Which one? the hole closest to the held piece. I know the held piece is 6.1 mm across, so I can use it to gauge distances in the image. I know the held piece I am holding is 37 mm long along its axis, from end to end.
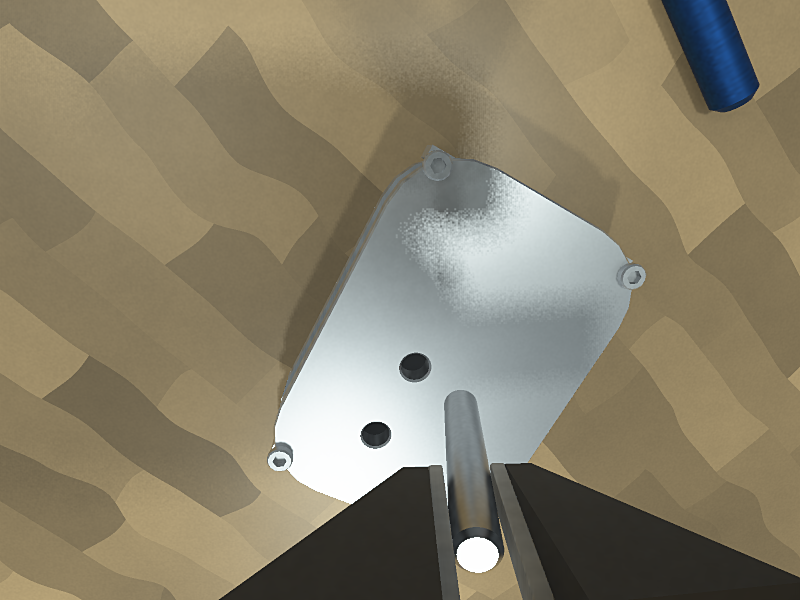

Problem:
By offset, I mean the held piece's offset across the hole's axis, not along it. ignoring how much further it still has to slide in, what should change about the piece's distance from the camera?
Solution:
make it farther

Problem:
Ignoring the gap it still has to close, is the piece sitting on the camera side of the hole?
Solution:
Yes

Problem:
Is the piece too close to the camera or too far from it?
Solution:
Too close

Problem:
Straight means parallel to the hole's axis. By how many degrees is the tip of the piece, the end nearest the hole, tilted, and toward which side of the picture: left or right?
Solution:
8° to the right

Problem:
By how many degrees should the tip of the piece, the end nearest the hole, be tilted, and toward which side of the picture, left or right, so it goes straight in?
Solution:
8° to the left

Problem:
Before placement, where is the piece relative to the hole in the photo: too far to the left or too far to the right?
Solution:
It's too far to the right.

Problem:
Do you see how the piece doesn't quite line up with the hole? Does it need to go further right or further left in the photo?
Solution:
It needs to go further left.

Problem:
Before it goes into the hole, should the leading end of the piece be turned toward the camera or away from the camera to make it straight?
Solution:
toward

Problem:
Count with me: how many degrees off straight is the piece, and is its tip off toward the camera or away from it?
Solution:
6 degrees, away from the camera.

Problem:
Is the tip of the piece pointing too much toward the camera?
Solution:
No
